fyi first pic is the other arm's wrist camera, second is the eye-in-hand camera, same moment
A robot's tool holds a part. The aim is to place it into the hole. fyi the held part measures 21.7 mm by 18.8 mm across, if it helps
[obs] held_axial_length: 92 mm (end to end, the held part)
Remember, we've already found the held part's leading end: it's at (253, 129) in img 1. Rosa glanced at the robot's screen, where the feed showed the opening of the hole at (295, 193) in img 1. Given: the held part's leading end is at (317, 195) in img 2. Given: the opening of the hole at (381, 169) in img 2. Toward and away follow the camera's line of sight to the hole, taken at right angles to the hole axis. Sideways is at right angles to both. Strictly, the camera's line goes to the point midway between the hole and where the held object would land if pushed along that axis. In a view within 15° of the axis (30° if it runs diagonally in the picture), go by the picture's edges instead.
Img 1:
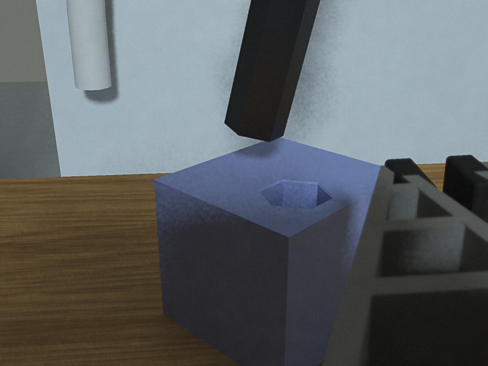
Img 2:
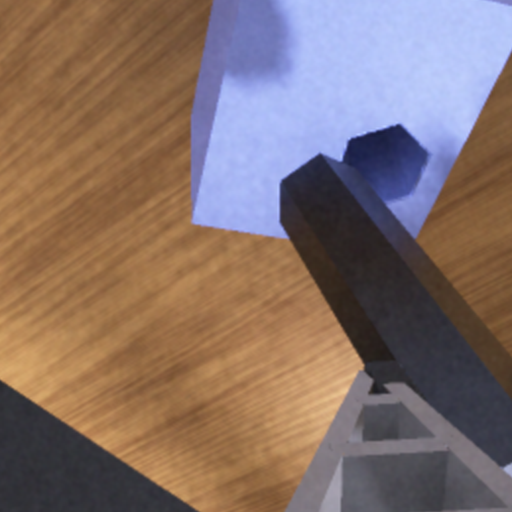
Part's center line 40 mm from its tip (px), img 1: (281, 16)
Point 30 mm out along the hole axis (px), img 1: (299, 109)
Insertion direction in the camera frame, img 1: [0.00, 0.92, 0.39]
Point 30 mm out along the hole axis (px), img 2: (404, 238)
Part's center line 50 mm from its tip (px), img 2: (405, 321)
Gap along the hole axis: 18.7 mm
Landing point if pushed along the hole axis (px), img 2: (308, 154)
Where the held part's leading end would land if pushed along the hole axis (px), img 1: (253, 177)

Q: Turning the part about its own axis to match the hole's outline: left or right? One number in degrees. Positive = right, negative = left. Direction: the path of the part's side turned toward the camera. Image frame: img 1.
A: -13.5

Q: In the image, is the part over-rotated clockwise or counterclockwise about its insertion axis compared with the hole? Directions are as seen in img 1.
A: counterclockwise

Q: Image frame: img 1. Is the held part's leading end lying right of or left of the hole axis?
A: Left

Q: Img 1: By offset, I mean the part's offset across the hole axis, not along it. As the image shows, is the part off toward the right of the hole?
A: No

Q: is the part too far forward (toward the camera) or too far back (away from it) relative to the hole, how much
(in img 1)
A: too far back, 13.3 mm

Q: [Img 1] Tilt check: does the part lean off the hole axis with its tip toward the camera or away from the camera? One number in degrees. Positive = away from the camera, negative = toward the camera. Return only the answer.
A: +1.9

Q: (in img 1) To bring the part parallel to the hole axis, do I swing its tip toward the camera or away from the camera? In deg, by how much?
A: Toward, 1.9°

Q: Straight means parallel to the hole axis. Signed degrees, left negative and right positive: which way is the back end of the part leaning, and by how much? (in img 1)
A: +12.8°

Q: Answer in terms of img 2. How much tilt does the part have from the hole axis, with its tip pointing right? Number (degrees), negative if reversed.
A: -13.0

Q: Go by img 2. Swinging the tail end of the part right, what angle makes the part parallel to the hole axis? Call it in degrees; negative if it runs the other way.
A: -13.0
